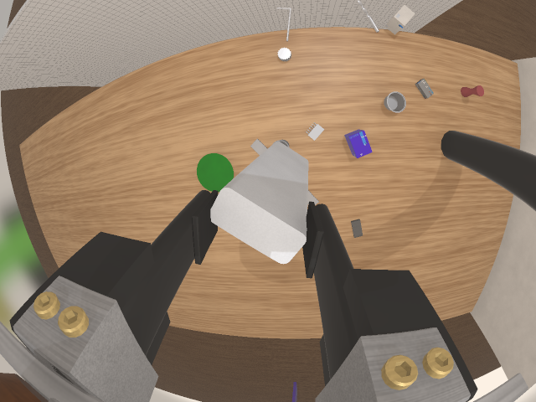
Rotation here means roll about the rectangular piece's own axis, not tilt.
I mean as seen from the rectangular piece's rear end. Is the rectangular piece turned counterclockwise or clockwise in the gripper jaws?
clockwise
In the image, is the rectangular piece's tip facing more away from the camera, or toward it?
away
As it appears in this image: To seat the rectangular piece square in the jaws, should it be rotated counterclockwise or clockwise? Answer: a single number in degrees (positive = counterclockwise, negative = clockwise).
25
